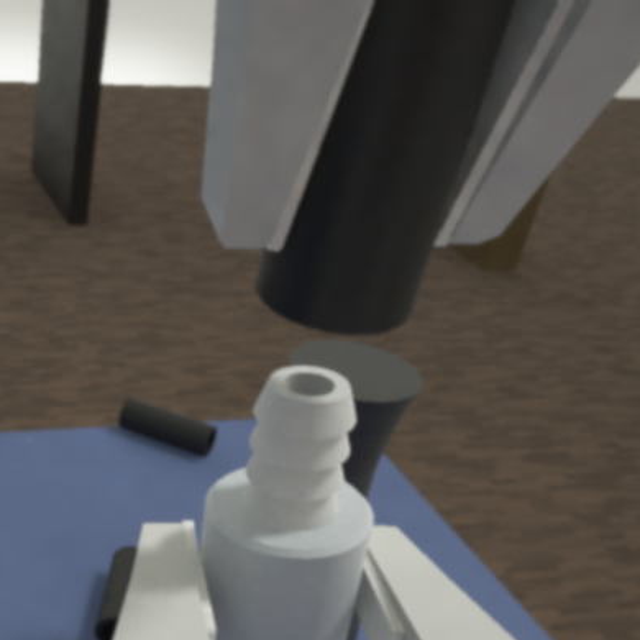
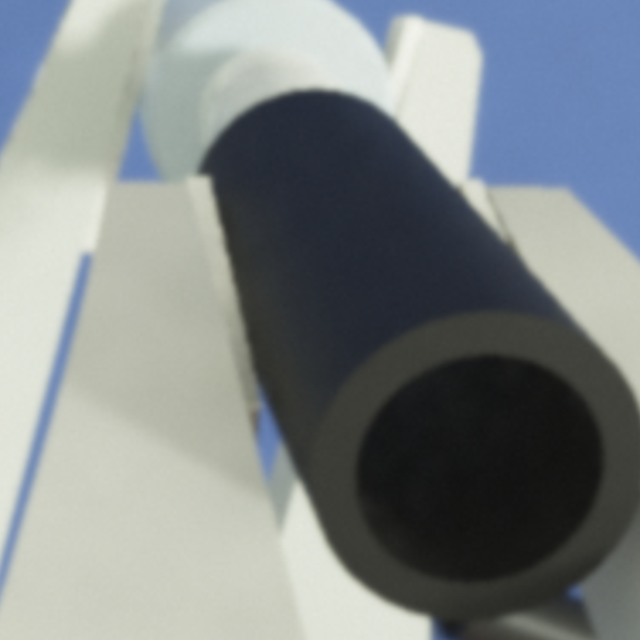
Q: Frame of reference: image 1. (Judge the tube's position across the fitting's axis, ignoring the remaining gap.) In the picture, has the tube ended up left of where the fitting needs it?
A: No
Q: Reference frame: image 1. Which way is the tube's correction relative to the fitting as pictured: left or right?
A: Left
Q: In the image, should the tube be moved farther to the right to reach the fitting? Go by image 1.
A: No
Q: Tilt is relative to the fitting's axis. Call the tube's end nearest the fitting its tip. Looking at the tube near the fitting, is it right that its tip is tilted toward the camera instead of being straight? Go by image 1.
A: No
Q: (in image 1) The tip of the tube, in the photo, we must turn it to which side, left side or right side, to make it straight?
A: right
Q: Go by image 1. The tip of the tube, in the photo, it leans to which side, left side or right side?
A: left
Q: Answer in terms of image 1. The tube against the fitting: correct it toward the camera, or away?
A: away
